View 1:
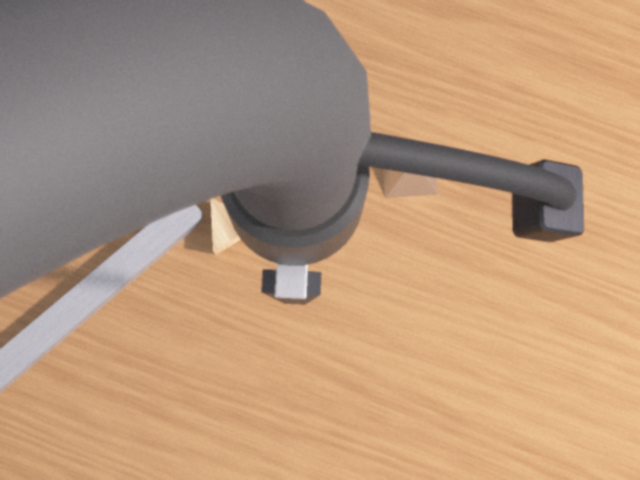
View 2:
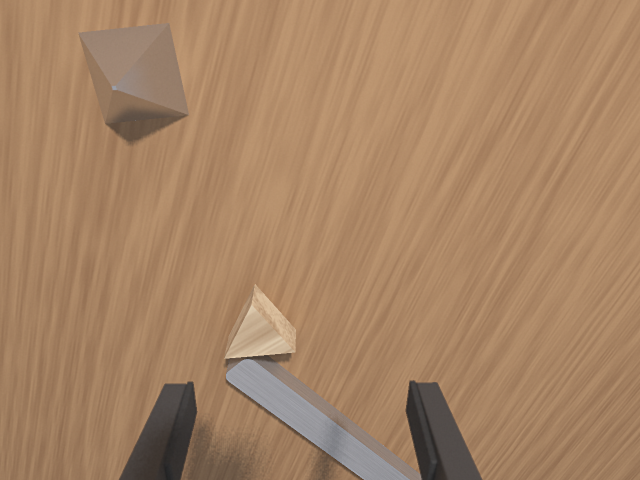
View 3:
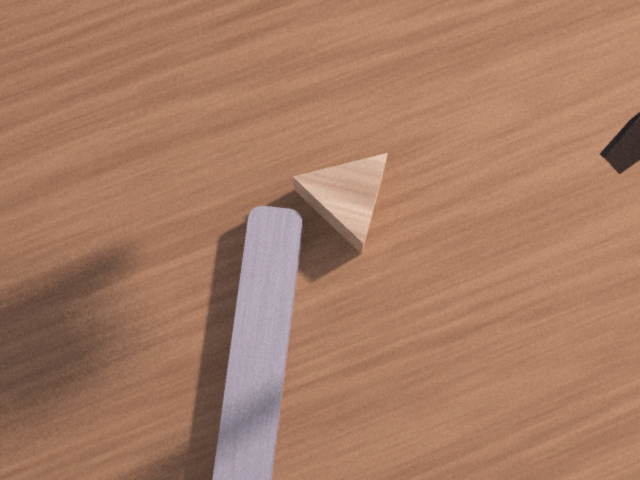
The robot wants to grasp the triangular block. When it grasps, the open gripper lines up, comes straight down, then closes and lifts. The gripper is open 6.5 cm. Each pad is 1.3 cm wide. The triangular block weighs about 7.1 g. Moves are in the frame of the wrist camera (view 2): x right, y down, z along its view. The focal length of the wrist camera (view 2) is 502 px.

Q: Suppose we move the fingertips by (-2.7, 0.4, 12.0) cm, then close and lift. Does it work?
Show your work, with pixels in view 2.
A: Open fingertips: (199, 334) and (319, 334)
Their height above the table: 0.6 cm
Way in: clear.
The fingers overlap it by 1.3 cm from their tips.
Width at the pads: 3.7 cm
Once gripped, the pads press on it head-on.
Weight: about 7.1 g
Center of mass: (258, 327), 0.8 cm horizontally from the middle of where it's gripped
The pads can hold that.
Answer: Yes

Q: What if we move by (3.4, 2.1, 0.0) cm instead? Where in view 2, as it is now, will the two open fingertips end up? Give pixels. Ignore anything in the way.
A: (306, 465) and (516, 462)

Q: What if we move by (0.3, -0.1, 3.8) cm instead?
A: (228, 362) and (398, 361)
